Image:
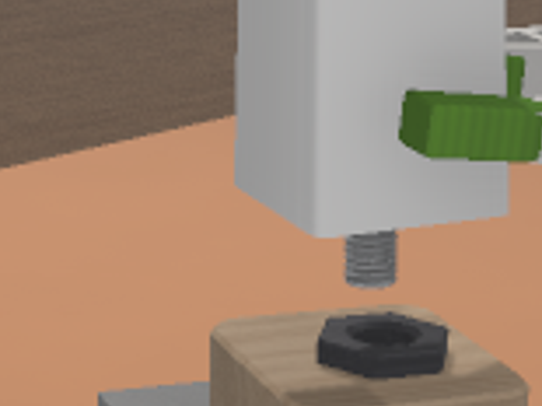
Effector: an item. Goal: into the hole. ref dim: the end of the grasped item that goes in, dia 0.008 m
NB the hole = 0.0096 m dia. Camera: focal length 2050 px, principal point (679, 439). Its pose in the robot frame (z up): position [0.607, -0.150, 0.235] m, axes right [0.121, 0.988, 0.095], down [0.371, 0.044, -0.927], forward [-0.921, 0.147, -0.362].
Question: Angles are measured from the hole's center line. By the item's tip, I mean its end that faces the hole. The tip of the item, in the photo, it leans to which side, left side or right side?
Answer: right
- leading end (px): (370, 281)
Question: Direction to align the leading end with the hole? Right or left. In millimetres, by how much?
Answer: 2.3 mm right
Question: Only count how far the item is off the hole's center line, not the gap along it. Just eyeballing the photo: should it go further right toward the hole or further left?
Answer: It should go further right.
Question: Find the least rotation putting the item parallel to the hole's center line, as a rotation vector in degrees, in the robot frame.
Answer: [-2, -1, 0]
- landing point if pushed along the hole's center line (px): (368, 334)
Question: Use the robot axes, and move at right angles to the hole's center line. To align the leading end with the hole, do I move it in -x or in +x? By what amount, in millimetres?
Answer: 1.1 mm -x
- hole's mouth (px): (384, 332)
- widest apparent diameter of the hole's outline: 65 px
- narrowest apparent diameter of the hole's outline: 21 px
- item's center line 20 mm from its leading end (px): (370, 147)
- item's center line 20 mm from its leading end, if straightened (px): (376, 147)
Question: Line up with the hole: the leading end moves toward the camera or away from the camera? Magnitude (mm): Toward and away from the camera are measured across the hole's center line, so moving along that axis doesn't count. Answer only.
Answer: 1.1 mm away
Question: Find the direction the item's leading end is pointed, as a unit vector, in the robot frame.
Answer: [-0.02, 0.04, -1.00]
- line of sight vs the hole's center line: 71°
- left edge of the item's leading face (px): (344, 280)
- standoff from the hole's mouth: 8.3 mm
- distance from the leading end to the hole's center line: 2.5 mm
